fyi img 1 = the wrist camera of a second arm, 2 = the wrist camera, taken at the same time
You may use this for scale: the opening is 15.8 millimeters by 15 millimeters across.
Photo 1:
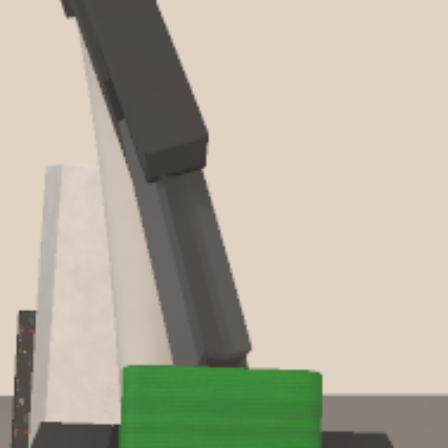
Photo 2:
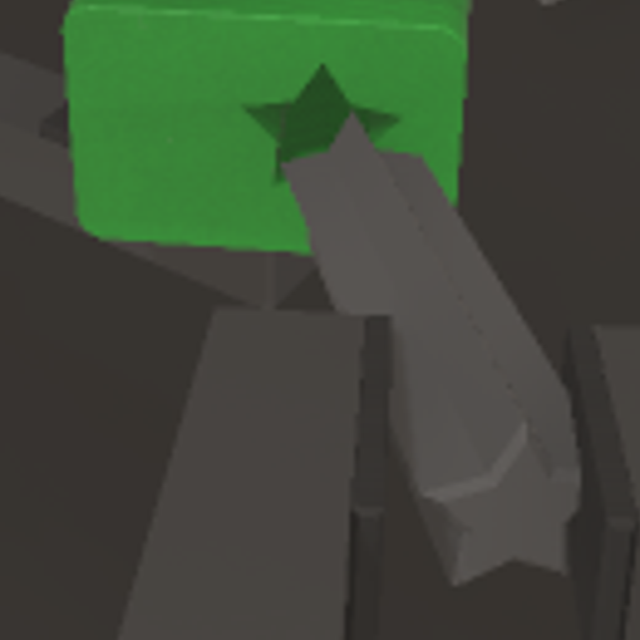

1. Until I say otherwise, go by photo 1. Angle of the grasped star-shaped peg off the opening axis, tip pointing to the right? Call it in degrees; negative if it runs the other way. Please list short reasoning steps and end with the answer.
Tip at [218, 369]
30 mm back along its center line: [182, 225]
If it were straight, that would be at [220, 202]
The difference has a component of 38.6 px to the left
At about 5.53 px/mm, that's 38.6 / 5.53 = 7.0 mm
Its back end leans asin(7.0 / 30) = 13° that way, so its tip points to the right
=> 13
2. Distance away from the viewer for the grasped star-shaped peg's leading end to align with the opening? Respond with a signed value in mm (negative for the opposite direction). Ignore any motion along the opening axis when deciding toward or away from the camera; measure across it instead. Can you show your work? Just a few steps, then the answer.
Photo 1: tip at [218, 369], opening at [207, 392]
Photo 2: tip at [349, 178], opening at [321, 134]
Let g be the gap along the axis, d the offset away from photo 1's camera, and s the offset to the right in photo 1
s ≈ 1.7 mm
In photo 1 it looks 3.9 mm out along the axis: 0.99 g - 0.14 d = 3.9
In photo 2 it looks 3.3 mm across the axis (right is positive): 1.0 d + 0.07 s = 3.3
Solving: g = 4.4 mm, d = 3.2 mm
=> -3.2
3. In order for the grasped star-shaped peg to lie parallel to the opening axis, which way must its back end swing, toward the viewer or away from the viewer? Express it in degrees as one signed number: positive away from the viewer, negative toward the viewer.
-15
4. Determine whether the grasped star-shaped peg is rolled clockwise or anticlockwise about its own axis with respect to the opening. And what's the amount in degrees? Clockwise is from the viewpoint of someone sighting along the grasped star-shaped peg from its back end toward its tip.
1° clockwise
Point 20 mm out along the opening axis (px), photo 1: [209, 275]
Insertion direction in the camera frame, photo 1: [-0.04, 0.99, -0.15]
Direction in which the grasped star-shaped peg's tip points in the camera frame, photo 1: [0.16, 0.89, -0.42]
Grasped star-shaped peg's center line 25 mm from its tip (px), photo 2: [408, 294]
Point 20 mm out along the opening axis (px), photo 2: [300, 261]
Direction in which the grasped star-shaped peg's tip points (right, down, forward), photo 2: [-0.16, -0.40, 0.90]
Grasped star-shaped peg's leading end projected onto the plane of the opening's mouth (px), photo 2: [353, 152]
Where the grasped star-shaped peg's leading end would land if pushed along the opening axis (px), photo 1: [217, 395]
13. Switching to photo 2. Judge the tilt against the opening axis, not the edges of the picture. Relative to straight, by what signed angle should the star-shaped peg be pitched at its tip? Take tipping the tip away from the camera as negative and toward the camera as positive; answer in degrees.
+15°
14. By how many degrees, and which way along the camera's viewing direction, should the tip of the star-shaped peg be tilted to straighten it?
15° toward the camera
